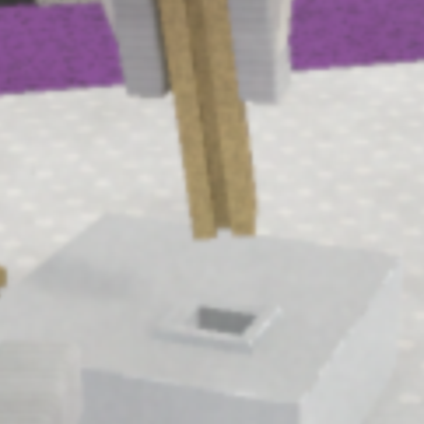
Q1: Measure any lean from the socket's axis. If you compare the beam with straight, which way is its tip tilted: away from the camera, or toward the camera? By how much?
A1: Away from the camera, 10 degrees
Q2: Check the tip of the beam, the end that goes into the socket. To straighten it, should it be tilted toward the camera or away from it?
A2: Toward the camera
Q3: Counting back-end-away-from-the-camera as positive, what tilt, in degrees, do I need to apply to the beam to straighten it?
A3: 10 degrees
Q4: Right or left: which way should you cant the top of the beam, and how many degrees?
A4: Right, 8 degrees
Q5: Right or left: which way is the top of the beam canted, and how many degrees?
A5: Left, 8 degrees
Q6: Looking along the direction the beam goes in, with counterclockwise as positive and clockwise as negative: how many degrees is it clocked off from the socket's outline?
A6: 16°
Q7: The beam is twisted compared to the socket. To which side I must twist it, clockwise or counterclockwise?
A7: Clockwise
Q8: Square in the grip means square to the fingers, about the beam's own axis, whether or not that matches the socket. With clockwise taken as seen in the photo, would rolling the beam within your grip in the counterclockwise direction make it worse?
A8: Yes
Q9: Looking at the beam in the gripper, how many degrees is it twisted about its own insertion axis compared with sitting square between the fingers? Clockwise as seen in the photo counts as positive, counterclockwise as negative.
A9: -16°
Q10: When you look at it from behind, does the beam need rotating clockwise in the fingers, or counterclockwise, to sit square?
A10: clockwise
